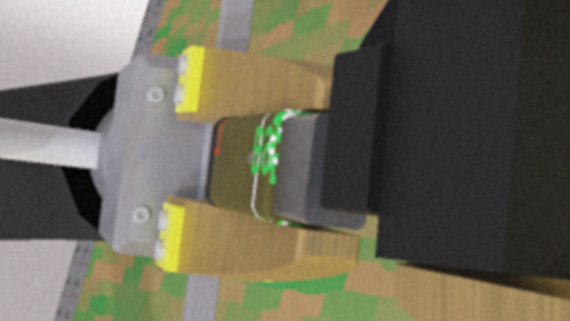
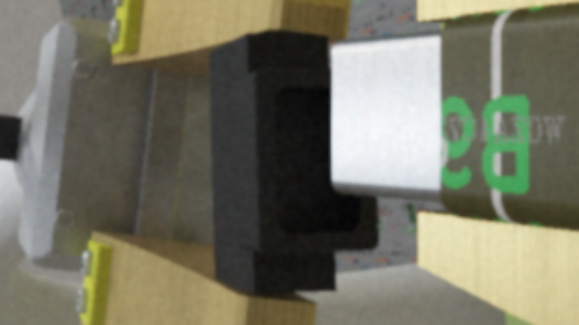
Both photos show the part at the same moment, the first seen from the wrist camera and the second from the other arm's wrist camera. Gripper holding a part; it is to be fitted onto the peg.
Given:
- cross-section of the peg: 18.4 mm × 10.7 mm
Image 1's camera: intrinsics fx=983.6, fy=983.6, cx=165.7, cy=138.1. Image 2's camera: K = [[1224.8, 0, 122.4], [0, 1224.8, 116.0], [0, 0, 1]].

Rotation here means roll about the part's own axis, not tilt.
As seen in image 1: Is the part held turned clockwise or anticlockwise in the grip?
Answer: clockwise
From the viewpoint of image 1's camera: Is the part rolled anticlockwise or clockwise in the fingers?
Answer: clockwise
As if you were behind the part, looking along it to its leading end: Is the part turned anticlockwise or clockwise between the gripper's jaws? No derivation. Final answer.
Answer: clockwise
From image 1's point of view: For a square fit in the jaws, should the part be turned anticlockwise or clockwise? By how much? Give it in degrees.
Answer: anticlockwise, 8°
